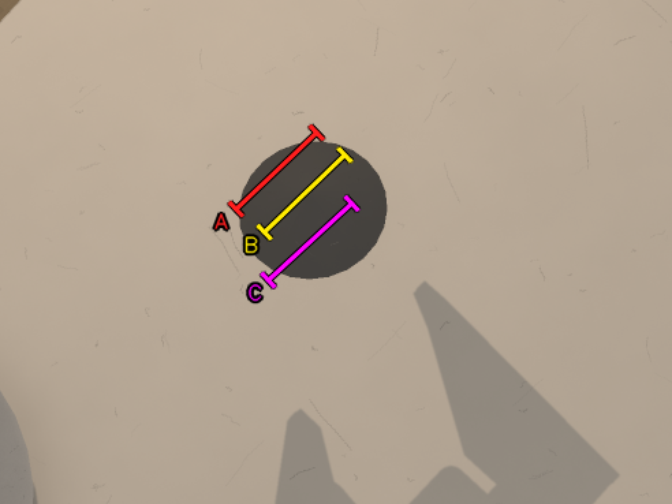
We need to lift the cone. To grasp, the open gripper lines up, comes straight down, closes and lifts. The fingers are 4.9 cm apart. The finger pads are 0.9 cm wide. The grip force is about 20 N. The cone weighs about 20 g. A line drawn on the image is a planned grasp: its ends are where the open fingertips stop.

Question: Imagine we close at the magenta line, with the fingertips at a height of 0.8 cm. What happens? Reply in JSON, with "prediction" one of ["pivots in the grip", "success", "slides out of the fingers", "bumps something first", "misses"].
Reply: {"prediction": "bumps something first"}
